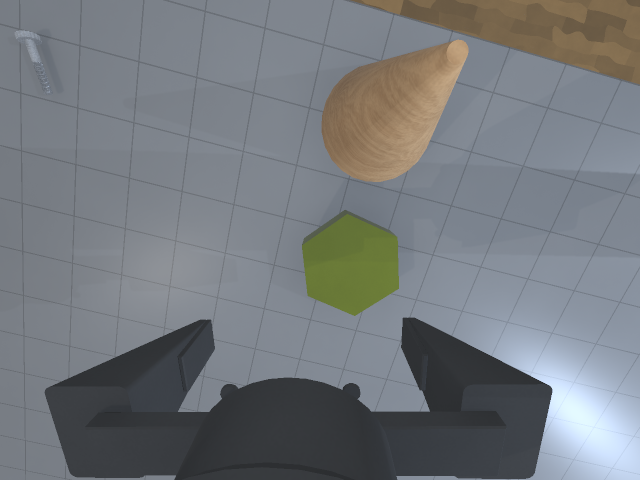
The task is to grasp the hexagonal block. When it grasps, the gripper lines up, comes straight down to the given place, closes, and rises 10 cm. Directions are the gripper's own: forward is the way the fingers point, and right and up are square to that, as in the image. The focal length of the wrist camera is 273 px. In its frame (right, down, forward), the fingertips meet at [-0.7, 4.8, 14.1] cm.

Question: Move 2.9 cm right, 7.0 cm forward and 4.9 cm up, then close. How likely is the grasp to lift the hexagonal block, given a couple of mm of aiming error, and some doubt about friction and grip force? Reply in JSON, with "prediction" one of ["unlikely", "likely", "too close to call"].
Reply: {"prediction": "unlikely"}

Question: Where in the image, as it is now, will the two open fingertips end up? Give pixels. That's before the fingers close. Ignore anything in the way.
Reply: [283, 218] and [419, 215]
